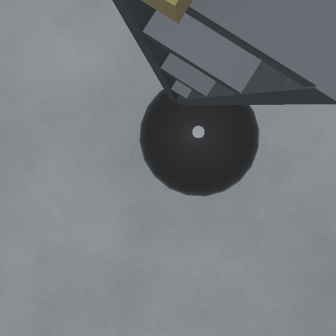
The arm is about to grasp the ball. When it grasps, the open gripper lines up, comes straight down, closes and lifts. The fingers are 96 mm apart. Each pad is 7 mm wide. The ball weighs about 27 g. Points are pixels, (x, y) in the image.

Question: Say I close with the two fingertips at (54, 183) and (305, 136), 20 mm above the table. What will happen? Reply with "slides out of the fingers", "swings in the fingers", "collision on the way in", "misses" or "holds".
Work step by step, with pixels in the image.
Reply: Way in: clear.
The fingers overlap it by 24 mm from their tips.
Width at the pads: 42 mm
Once gripped, the pads press on it about 20° from head-on.
Weight: about 27 g
Center of mass: (199, 136), 7 mm horizontally from the middle of where it's gripped
The pads can hold that.
Answer: holds
